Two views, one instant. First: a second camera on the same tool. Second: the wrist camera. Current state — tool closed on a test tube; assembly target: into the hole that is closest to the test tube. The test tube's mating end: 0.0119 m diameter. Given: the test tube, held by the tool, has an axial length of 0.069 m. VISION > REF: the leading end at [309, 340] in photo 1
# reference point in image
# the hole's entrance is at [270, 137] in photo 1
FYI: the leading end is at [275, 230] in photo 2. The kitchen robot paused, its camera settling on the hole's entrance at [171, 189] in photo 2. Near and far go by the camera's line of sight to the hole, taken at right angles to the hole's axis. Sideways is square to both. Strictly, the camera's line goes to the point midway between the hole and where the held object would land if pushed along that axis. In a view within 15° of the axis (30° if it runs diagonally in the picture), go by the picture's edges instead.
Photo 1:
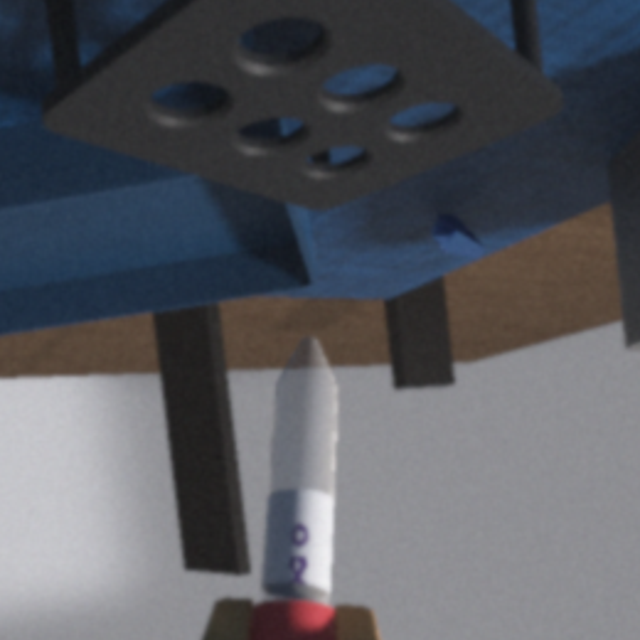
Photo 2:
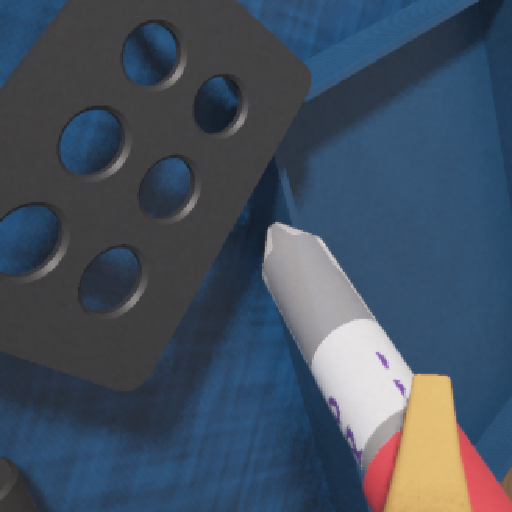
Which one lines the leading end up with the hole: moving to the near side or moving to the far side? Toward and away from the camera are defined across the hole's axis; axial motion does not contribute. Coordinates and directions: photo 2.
Far side

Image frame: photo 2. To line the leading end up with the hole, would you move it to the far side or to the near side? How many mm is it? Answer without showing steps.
Far side, 4 mm

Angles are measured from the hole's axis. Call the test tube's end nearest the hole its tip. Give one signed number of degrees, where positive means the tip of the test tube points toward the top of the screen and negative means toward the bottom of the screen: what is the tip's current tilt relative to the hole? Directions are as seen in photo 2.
22

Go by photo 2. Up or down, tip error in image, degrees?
Up 22°

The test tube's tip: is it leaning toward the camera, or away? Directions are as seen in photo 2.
away
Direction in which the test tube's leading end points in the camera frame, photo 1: [0.07, -0.94, 0.33]
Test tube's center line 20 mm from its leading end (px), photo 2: [315, 296]
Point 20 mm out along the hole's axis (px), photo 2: [223, 210]
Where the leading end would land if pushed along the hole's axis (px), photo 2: [156, 183]
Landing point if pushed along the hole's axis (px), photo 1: [284, 128]

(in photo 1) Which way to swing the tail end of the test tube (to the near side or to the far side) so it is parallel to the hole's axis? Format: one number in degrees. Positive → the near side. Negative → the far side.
-22
